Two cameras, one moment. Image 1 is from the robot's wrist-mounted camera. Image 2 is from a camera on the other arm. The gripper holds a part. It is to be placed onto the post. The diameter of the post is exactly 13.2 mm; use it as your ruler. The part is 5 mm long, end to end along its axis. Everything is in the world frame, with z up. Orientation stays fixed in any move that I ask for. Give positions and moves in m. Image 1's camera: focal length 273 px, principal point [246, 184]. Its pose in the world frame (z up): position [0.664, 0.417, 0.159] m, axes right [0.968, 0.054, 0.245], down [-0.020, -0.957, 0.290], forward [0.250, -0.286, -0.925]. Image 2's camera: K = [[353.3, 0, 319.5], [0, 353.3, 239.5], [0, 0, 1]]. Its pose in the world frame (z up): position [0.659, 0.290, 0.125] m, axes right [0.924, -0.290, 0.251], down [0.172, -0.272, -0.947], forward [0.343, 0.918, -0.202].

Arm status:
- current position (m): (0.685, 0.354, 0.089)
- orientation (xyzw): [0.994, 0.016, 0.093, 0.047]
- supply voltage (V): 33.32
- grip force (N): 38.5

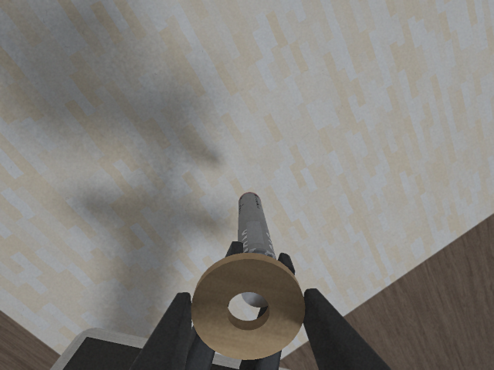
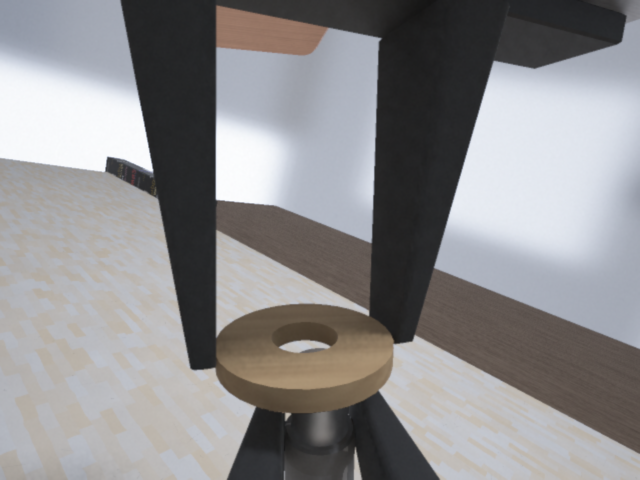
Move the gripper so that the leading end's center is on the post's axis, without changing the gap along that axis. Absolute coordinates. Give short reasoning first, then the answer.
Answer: Now at (0.685, 0.354, 0.089)
Move by (0.004, 0.002, 0.001)
x: 0.685 + 0.004 = 0.689
y: 0.354 + 0.002 = 0.356
z: 0.089 + 0.001 = 0.090
=> (0.689, 0.356, 0.090)
